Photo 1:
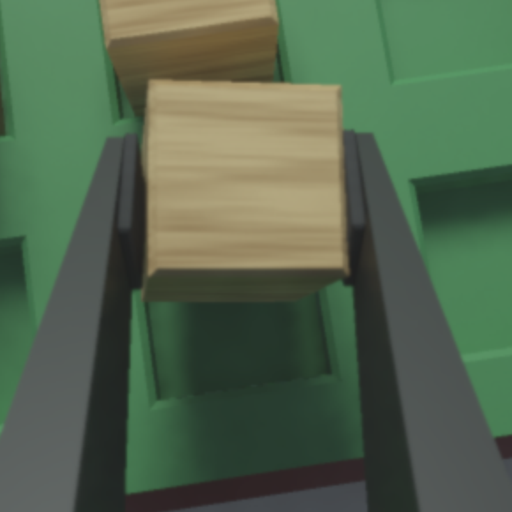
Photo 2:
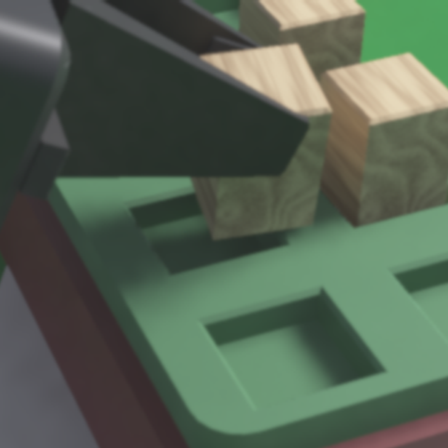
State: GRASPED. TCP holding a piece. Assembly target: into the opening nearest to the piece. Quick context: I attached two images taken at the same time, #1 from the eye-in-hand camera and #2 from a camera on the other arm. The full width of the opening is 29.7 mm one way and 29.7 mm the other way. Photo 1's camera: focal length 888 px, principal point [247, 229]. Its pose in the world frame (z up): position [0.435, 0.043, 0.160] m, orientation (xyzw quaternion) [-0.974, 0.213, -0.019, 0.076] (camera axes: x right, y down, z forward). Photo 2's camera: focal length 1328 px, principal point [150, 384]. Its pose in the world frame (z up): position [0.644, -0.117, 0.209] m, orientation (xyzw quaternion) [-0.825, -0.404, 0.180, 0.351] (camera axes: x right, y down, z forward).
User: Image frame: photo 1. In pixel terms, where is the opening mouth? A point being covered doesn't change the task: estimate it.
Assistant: [231, 299]
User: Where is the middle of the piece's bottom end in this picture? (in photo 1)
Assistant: [217, 226]
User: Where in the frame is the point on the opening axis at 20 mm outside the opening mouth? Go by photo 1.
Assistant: [229, 289]
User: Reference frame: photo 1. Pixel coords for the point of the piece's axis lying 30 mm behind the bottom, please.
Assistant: [241, 188]
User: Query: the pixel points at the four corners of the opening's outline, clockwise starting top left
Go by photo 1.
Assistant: [133, 226], [304, 201], [332, 374], [156, 401]
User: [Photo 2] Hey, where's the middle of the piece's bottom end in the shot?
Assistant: [248, 200]
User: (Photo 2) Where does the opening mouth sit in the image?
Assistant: [204, 223]
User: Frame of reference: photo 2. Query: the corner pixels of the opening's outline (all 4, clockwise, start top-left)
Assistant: [127, 204], [234, 178], [283, 243], [171, 272]
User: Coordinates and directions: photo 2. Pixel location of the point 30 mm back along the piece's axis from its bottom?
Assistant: [259, 105]
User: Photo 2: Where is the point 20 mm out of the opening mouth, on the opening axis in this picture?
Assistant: [205, 155]
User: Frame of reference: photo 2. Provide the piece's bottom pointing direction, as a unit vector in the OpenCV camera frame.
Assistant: [-0.03, 0.63, 0.78]
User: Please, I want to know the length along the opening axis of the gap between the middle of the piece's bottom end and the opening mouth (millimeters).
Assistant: 3.3 mm
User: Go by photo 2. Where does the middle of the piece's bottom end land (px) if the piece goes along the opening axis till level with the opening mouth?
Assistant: [247, 211]
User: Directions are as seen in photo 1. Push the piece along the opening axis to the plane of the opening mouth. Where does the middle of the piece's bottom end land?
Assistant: [218, 229]
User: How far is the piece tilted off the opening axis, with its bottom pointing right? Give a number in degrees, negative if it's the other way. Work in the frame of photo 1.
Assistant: -7.9
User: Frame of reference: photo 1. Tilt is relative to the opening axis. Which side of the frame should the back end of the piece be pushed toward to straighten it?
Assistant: Left
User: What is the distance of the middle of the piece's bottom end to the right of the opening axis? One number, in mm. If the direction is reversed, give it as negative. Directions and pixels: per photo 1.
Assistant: -2.3
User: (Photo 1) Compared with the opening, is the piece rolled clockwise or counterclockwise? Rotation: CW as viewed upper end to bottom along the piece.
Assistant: clockwise
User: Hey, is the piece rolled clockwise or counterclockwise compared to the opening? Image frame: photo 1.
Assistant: clockwise
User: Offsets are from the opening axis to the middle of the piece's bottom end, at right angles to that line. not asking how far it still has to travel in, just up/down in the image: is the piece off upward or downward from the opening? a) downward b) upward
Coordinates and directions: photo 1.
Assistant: b
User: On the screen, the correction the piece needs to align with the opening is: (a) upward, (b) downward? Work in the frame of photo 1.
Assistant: (b) downward
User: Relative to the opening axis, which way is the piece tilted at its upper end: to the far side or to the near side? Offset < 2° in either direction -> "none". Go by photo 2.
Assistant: near side
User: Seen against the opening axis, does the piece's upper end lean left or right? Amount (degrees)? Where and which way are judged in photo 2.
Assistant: right, 3.0°
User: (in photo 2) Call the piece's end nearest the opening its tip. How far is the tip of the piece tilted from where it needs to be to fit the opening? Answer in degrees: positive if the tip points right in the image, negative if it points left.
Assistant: -3.0°
